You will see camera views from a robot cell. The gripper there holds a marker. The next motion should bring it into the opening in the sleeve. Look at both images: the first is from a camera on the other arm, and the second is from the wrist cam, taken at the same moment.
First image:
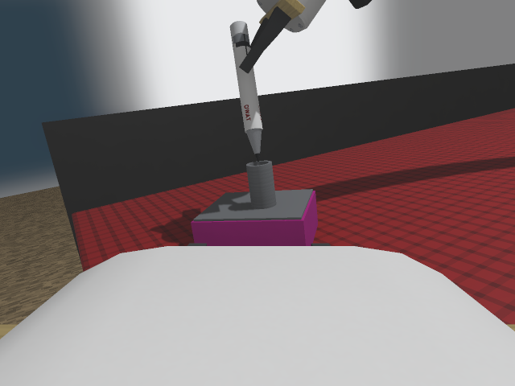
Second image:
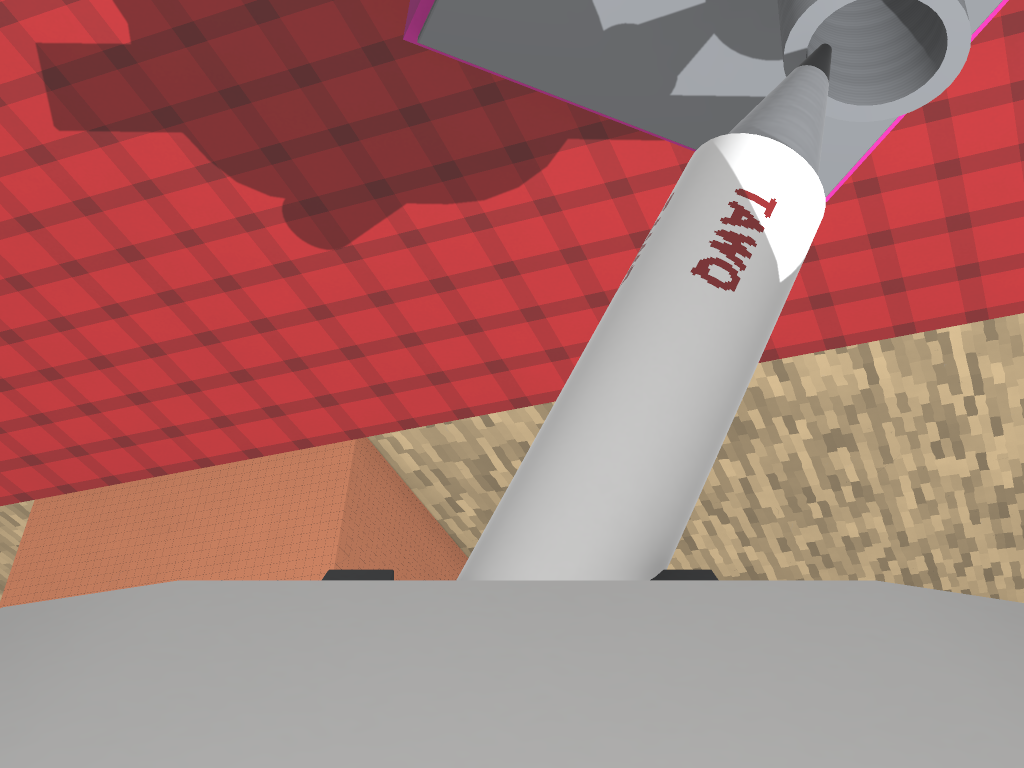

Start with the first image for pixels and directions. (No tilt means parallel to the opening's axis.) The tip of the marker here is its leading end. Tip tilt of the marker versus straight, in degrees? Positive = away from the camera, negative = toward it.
-21°
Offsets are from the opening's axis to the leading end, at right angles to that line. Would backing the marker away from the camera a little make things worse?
Yes
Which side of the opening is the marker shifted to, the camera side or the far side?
The far side, 7 mm.
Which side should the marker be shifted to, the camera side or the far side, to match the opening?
The camera side, 7 mm.
